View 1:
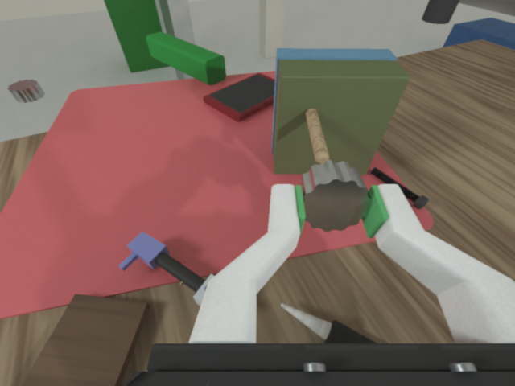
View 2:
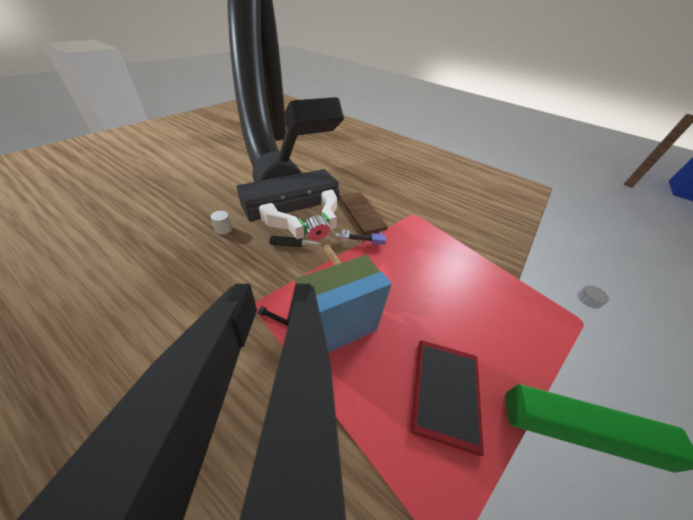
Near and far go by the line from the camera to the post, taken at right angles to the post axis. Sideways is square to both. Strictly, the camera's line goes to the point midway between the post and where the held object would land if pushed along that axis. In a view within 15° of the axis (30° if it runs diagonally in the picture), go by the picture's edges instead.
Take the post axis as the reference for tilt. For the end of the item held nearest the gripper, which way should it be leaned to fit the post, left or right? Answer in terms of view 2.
left
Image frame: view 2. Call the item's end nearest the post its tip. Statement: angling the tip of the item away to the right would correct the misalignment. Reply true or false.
true
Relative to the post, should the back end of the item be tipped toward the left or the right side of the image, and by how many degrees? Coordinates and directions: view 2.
Toward the left side, 7 degrees
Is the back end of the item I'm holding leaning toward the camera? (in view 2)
Yes.
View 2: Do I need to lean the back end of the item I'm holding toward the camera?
No.
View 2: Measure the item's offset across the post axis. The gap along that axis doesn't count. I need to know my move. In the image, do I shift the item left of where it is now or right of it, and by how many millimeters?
Left of it, 2.2 mm
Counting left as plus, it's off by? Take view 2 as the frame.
-2.2 mm
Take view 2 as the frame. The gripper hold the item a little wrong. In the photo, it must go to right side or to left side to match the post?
Left side
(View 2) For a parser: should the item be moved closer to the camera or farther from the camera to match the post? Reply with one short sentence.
It should be moved farther from the camera.
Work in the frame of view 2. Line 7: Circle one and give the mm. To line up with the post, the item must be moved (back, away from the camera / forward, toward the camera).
Back, away from the camera, 1.9 mm
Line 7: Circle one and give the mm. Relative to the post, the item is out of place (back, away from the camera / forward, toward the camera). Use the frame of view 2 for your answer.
Forward, toward the camera, 1.9 mm
